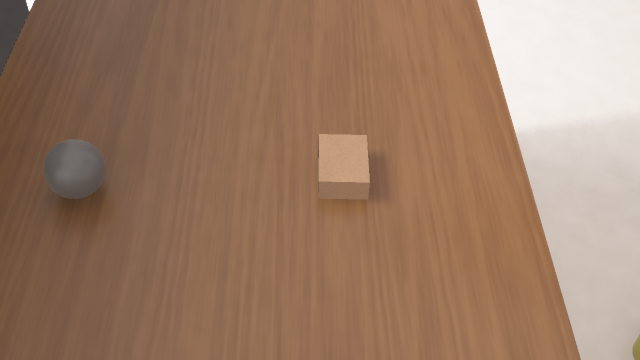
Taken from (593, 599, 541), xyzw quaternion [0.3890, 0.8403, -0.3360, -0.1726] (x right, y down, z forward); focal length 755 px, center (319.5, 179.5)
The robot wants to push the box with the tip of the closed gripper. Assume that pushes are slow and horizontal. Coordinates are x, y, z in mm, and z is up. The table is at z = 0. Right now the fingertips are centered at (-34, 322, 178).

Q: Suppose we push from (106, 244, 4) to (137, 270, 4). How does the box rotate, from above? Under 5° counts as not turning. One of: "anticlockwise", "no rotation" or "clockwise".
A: no rotation
